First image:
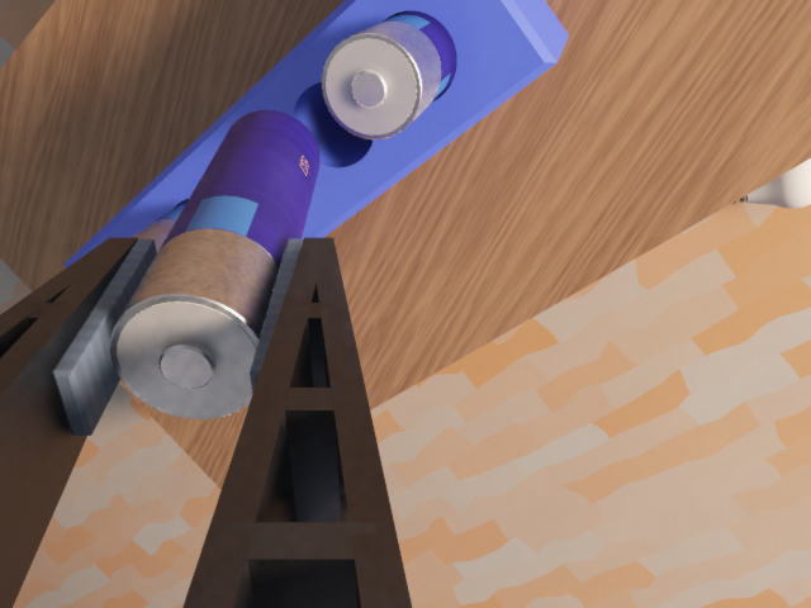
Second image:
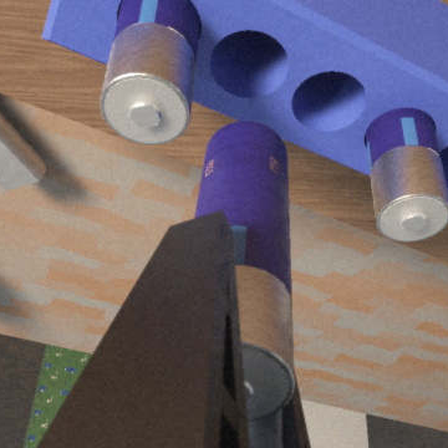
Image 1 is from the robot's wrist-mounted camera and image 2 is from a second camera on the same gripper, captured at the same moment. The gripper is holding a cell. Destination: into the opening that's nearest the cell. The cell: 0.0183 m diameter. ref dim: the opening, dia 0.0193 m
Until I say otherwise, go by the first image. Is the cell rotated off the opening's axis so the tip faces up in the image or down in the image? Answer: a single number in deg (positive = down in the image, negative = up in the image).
-5.0
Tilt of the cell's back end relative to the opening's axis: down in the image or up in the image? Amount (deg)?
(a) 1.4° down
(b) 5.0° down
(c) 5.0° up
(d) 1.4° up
b
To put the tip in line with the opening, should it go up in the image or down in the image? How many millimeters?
1 mm down
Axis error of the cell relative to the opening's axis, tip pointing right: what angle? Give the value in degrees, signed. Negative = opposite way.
-14.2
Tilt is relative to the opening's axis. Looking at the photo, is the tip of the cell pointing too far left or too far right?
It's pointing too far left.
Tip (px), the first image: (272, 156)
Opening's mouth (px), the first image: (333, 125)
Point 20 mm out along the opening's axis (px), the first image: (300, 149)
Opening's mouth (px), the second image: (249, 65)
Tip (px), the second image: (246, 158)
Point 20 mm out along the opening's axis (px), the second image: (247, 122)
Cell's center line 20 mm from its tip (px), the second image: (243, 209)
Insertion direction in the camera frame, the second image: [0.01, -0.84, 0.54]
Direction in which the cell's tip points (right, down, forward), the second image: [0.03, -0.67, 0.74]
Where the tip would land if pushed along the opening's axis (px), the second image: (248, 74)
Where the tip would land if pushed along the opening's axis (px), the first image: (323, 120)
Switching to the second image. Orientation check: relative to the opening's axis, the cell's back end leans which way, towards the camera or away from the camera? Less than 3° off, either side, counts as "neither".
Towards
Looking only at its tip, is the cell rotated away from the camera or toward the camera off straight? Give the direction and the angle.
Away from the camera, 15.1°
